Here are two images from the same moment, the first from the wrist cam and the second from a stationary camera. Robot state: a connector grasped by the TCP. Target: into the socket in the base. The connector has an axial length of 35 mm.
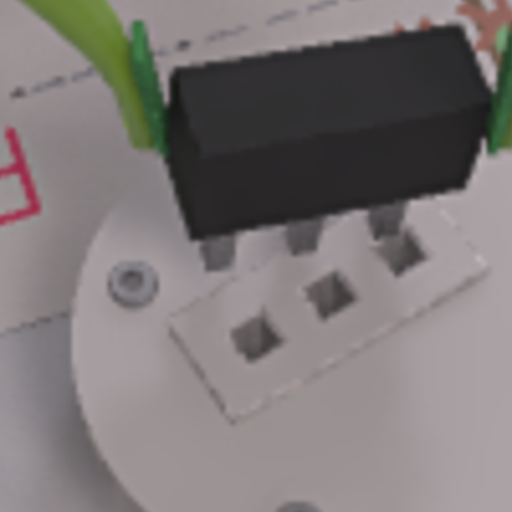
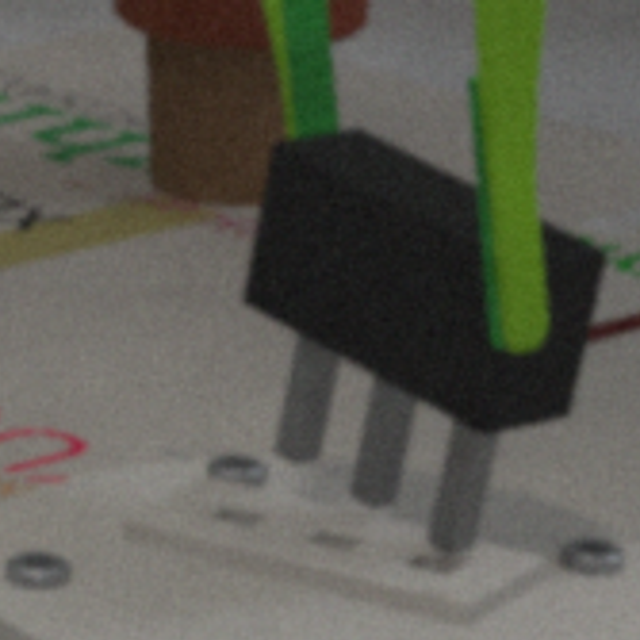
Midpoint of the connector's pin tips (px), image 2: (371, 500)
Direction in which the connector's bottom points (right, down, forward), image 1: [-0.13, 0.50, 0.86]
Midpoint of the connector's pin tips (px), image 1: (300, 243)
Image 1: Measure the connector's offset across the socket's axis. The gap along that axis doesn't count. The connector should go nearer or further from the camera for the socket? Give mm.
Nearer, 6 mm.
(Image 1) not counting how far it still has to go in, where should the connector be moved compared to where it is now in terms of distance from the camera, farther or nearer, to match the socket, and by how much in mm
nearer, 6 mm
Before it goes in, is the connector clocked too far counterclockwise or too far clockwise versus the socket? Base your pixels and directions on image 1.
clockwise
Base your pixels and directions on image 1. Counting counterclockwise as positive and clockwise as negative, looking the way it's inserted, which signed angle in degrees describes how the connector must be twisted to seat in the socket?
16°
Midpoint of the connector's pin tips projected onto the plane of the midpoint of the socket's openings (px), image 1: (300, 250)
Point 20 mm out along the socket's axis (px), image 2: (348, 356)
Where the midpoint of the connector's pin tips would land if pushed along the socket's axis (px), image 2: (370, 518)
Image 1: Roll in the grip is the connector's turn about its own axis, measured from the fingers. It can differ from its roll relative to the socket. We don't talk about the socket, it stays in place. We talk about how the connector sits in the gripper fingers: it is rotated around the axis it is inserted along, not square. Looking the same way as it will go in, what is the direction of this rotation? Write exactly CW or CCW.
CCW
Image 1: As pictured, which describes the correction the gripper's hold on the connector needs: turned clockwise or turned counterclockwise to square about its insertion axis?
It needs to be turned clockwise.
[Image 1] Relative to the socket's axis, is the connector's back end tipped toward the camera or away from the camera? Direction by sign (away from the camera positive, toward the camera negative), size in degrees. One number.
+4
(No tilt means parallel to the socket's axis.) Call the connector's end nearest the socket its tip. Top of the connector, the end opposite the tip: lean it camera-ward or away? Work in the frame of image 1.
Camera-ward
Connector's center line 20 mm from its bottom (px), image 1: (319, 159)
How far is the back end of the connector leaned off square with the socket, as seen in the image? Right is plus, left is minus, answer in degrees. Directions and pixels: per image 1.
7°
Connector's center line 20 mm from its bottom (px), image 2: (409, 329)
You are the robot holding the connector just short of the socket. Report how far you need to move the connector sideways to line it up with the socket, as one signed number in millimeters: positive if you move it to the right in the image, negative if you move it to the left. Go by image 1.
+4 mm
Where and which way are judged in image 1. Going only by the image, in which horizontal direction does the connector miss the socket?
Leftward
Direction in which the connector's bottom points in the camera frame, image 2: [-0.13, 0.86, 0.49]
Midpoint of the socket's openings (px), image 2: (333, 535)
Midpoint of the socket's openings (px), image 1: (328, 292)
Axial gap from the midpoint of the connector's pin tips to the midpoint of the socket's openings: 2 mm
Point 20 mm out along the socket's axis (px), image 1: (330, 220)
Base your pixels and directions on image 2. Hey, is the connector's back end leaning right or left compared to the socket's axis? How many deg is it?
Right, 7 degrees
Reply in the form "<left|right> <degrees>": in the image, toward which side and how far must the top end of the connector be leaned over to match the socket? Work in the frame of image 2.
left 7
